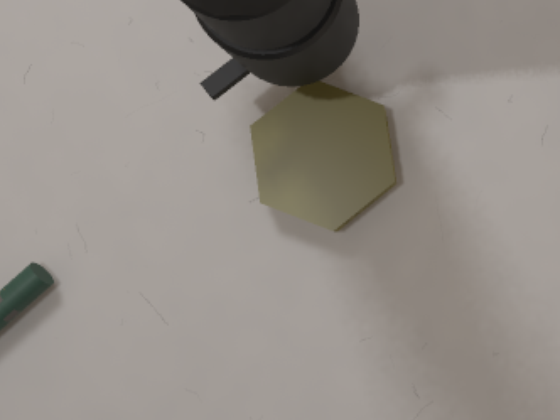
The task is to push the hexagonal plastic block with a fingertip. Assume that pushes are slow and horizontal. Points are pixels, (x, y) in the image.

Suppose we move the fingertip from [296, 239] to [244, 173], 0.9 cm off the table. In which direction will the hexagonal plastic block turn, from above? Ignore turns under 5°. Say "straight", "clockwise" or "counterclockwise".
clockwise
